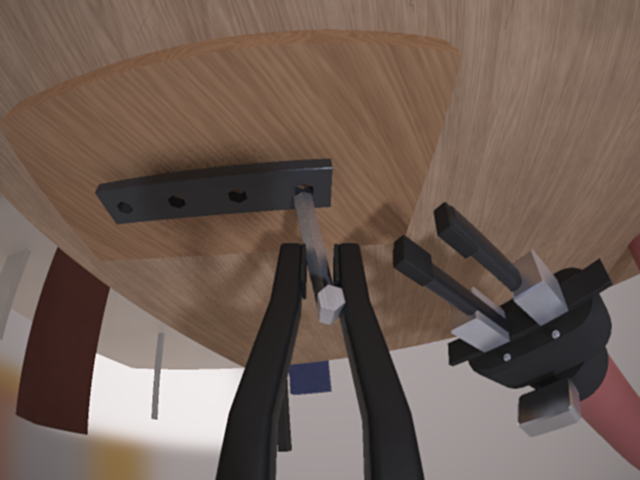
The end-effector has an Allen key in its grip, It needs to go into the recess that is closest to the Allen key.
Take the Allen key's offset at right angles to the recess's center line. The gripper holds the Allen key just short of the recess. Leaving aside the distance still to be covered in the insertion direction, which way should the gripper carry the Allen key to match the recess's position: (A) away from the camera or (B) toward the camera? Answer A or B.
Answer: B
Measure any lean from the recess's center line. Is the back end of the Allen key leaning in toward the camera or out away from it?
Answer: away
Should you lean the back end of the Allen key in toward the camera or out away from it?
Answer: toward
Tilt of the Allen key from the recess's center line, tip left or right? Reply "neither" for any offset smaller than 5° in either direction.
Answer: Left
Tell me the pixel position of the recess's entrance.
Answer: (304, 191)
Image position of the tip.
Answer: (302, 197)
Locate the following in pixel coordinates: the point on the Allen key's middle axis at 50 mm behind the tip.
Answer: (324, 293)
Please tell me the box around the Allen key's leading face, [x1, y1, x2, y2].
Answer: [294, 192, 309, 201]
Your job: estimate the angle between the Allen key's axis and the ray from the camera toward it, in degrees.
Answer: 55°
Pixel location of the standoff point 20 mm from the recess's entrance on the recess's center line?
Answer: (306, 222)
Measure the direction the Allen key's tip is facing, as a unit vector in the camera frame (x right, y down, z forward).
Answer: [-0.21, -0.87, 0.44]
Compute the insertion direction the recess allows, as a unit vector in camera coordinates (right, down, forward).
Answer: [-0.08, -0.81, 0.58]
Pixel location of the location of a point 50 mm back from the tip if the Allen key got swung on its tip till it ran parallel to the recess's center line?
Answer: (308, 288)
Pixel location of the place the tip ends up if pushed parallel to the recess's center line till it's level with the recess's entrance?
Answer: (302, 194)
